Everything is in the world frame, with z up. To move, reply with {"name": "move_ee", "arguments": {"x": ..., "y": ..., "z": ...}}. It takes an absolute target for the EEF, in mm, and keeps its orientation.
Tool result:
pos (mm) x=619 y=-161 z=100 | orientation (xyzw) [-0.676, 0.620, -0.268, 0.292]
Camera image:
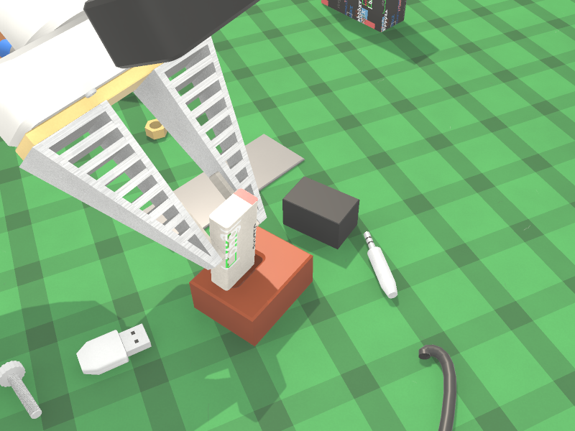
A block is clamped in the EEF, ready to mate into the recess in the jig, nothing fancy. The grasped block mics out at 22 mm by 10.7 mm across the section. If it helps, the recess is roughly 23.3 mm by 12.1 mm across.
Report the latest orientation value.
[-0.676, 0.620, -0.268, 0.292]
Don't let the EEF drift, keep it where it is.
{"name": "move_ee", "arguments": {"x": 619, "y": -161, "z": 100}}
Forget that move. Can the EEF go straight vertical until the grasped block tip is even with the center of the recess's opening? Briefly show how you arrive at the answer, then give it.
Now at x=619 y=-161 z=100
Move by x=0 y=0 z=-2
x: 619 + 0 = 619
y: -161 + 0 = -161
z: 100 - 2 = 98
=> {"name": "move_ee", "arguments": {"x": 619, "y": -161, "z": 98}}
